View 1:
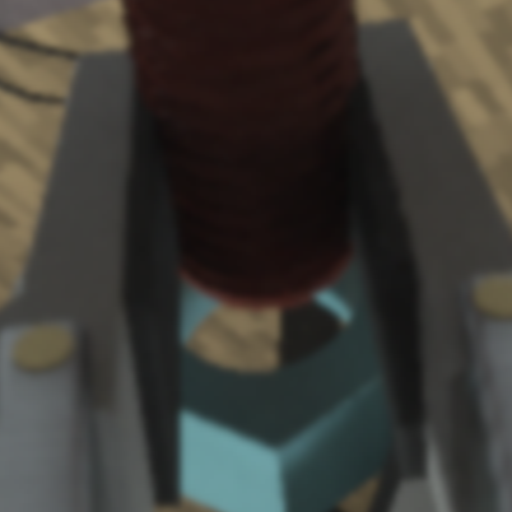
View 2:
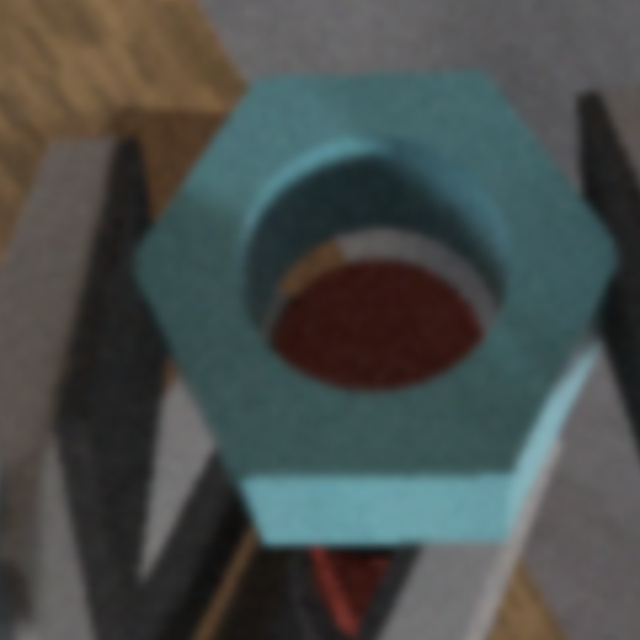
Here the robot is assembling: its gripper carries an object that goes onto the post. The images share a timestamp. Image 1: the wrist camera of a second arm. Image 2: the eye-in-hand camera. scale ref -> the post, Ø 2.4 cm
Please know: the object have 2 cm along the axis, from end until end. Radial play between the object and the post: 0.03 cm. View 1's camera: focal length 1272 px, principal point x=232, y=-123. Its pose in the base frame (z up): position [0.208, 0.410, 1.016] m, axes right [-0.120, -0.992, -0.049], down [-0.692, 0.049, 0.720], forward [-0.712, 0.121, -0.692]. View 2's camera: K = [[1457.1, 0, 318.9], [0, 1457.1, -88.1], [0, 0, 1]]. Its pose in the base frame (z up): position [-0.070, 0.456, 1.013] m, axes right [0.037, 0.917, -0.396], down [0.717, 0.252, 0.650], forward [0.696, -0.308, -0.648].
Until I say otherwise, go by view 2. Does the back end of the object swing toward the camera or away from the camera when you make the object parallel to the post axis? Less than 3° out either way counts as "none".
none

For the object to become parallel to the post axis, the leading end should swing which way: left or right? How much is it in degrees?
left, 1°

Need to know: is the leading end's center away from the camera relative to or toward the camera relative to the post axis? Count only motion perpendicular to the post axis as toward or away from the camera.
toward

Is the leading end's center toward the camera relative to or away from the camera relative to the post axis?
toward
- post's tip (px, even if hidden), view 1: x=263, y=227
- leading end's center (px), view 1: x=259, y=278
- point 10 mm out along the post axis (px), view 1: x=269, y=276
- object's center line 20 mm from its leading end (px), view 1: x=270, y=368
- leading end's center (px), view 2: x=381, y=342
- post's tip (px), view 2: x=379, y=355
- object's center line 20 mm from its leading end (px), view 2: x=373, y=259
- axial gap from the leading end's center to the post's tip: 8 mm
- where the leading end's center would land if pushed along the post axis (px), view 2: x=383, y=372
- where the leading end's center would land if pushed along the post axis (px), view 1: x=254, y=238

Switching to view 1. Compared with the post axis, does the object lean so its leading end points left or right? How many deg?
0°

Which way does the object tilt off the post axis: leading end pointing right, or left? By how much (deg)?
0°
